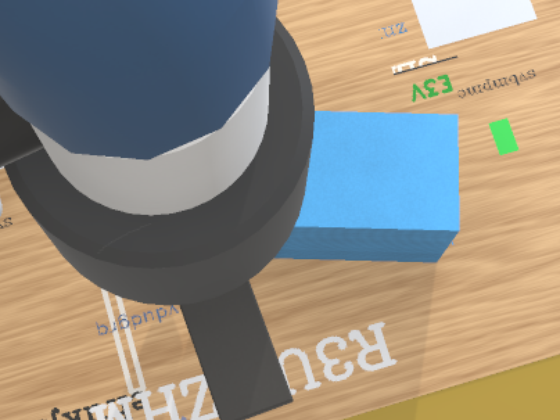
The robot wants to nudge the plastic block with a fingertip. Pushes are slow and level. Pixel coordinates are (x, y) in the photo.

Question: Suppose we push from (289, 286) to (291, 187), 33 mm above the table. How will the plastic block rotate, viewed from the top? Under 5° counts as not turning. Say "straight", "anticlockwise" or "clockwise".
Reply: clockwise

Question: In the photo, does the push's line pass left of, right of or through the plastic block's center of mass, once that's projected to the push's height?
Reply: Left of it

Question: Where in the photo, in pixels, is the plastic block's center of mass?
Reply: (346, 189)
